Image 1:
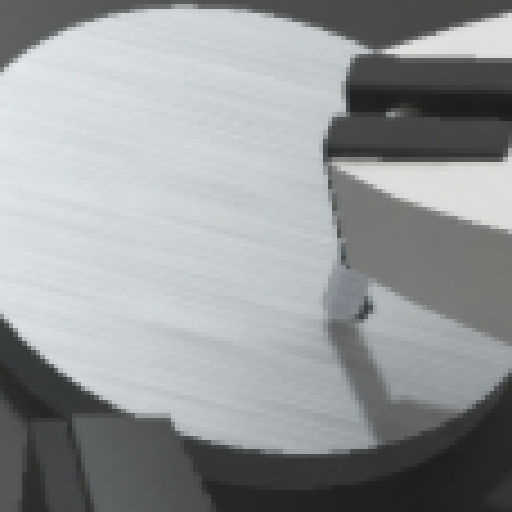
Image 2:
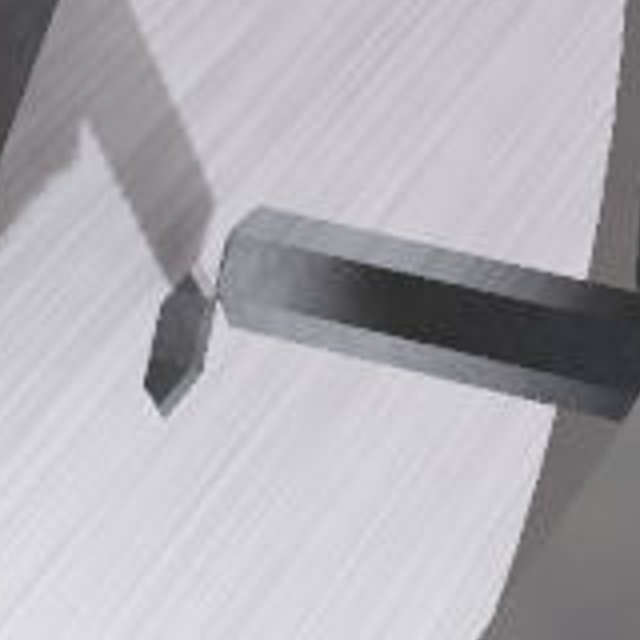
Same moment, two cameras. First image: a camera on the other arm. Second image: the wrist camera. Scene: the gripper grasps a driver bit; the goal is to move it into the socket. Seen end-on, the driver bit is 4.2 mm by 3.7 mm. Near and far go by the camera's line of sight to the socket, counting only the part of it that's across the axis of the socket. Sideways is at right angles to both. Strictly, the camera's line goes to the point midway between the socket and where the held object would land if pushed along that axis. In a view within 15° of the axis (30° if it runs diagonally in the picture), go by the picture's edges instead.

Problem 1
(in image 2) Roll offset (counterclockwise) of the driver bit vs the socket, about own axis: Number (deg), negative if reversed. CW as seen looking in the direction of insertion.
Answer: -6
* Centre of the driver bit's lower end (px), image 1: [339, 309]
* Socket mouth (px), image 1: [352, 303]
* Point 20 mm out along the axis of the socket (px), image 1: [402, 180]
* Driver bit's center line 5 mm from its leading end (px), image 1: [350, 279]
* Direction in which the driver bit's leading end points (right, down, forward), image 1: [-0.03, 0.66, 0.75]
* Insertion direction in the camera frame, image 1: [-0.06, 0.66, 0.75]
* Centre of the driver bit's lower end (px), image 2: [237, 264]
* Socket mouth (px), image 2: [181, 340]
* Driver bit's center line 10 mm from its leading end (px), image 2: [511, 329]
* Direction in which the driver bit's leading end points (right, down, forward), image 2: [-0.94, -0.18, 0.30]
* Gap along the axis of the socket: 0.0014 m
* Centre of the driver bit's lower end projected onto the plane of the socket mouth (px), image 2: [199, 254]
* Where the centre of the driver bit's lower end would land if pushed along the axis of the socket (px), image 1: [336, 317]
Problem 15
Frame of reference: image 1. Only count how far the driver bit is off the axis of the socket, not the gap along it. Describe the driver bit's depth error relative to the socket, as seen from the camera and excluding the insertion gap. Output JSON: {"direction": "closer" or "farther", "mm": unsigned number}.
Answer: {"direction": "closer", "mm": 2.8}
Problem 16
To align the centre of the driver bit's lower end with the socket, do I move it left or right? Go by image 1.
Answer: Right
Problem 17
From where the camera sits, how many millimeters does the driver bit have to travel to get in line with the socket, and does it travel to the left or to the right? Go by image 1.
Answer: 1.0 mm, to the right
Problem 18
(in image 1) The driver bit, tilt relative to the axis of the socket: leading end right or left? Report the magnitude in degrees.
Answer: 1° right
